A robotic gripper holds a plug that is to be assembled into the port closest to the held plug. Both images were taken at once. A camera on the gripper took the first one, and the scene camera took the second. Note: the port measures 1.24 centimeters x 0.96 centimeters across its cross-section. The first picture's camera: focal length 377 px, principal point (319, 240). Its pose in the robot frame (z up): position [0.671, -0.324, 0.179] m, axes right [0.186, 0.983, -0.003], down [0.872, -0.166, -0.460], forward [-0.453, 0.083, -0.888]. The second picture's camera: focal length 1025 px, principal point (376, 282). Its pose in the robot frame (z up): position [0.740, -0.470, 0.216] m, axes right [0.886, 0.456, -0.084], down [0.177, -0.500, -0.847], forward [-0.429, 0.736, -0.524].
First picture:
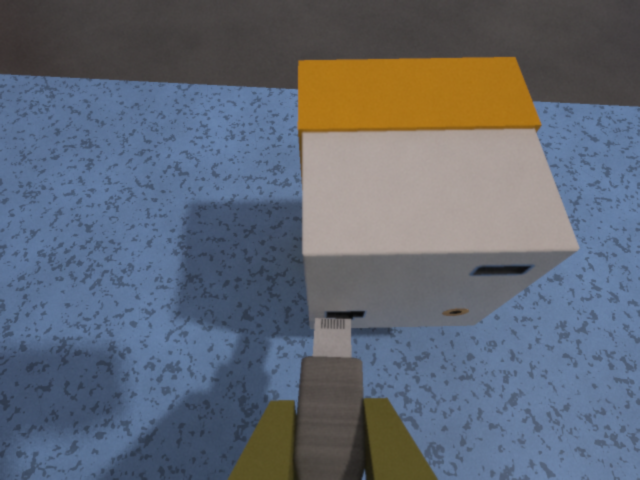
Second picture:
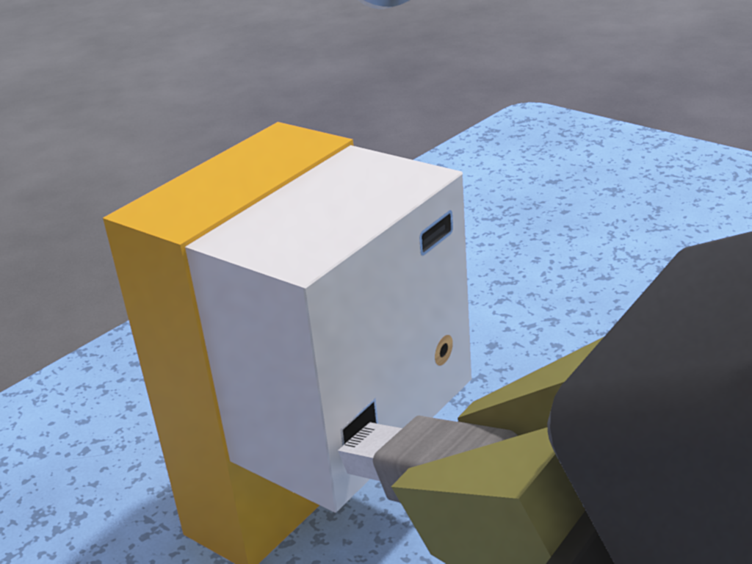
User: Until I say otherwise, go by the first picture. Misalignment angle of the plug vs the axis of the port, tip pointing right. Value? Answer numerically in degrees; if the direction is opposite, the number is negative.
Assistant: 3
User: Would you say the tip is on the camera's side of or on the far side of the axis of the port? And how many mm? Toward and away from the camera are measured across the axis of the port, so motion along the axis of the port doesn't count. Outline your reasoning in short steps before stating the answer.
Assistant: The first picture: tip at (332, 323), port at (345, 314)
The second picture: tip at (358, 447), port at (359, 427)
Let g be the gap along the axis, d the offset away from the first picture's camera, and s the offset to the right in the first picture
s ≈ -4.2 mm
In the first picture it looks 2.8 mm out along the axis: 0.96 g + 0.28 d = 2.8
In the second picture it looks 4.6 mm across the axis (down is positive): 0.63 d - 0.78 s = 4.6
Solving: g = 2.3 mm, d = 2.1 mm
Answer: 2.1 mm to the far side
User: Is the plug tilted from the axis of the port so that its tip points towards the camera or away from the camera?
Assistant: Away
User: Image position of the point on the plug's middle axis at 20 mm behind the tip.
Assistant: (331, 382)
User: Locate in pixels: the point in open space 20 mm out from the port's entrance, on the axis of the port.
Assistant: (348, 378)
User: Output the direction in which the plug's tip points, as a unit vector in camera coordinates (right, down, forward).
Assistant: [0.05, -0.71, 0.70]
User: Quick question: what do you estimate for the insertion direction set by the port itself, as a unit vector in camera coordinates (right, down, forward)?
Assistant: [-0.02, -0.89, 0.46]
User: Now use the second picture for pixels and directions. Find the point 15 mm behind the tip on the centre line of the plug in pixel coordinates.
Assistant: (403, 457)
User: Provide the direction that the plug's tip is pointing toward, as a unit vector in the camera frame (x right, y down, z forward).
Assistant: [-0.69, -0.02, 0.72]
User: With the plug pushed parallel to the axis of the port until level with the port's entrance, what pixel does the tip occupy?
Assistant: (350, 444)
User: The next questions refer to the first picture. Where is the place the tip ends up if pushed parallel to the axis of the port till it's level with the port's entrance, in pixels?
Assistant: (332, 316)
